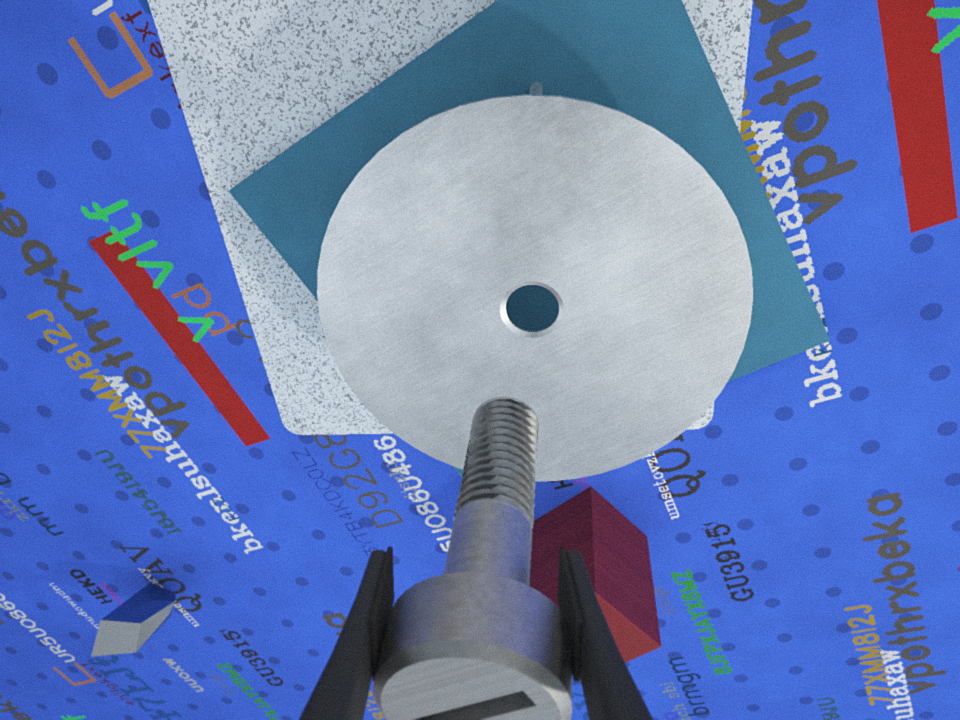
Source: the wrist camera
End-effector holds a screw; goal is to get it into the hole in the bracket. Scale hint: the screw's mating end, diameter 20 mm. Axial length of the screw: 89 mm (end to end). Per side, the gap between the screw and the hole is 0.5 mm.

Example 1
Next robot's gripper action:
Move the screw 4.9 mm right and 2.3 mm away from the camera. Then push it straight in.
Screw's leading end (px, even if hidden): (505, 421)
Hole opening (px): (532, 310)
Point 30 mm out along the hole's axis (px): (528, 350)
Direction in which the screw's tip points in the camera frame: [0.11, -0.54, 0.84]
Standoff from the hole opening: 74.8 mm
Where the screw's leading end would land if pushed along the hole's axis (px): (520, 303)
